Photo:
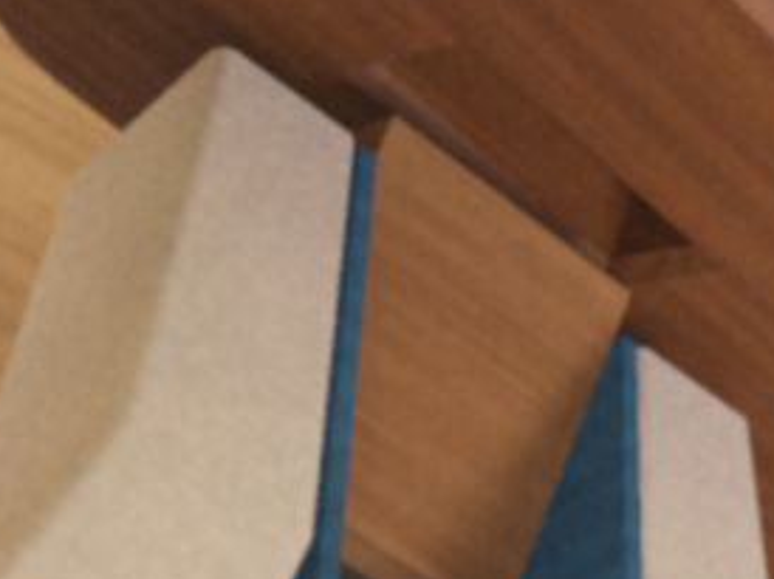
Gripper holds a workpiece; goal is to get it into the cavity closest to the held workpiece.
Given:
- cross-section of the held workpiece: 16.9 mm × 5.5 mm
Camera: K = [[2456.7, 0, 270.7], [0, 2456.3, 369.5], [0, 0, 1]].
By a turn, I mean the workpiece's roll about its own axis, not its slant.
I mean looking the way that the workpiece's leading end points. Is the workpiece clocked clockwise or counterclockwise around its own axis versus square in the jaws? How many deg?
0.1° counterclockwise

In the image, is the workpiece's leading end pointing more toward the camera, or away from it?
away

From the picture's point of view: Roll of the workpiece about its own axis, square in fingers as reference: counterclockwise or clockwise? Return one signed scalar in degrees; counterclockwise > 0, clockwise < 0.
0.1
